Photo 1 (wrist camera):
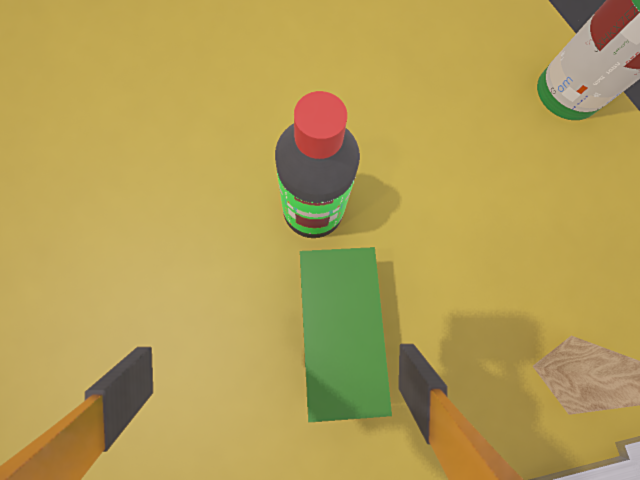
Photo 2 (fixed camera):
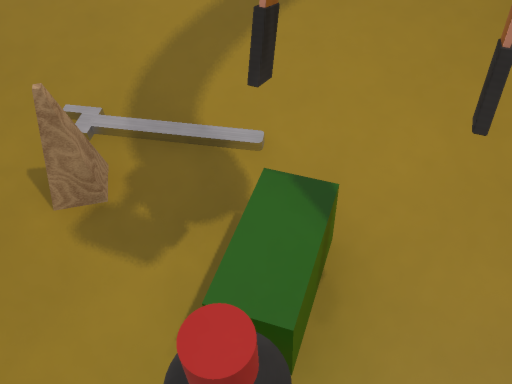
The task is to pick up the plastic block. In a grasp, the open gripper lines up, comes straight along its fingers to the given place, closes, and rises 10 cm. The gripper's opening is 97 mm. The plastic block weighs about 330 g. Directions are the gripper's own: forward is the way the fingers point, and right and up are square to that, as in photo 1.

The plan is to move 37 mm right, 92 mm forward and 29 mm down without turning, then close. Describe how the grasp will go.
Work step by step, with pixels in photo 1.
Open fingertips: [269, 351] and [418, 349]
Their height above the table: 67 mm
Way in: clear.
Between the pads: nothing. They close 2 mm short of it.
Answer: The fingers miss it, and close on air.

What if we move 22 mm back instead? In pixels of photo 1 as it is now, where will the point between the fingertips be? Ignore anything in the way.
[273, 395]

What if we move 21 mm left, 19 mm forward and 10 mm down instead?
[233, 372]

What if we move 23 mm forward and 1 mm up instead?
[281, 344]

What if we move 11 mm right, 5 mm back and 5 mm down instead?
[306, 385]

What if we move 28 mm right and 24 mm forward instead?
[342, 345]

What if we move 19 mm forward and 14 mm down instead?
[280, 379]

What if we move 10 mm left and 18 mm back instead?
[244, 390]
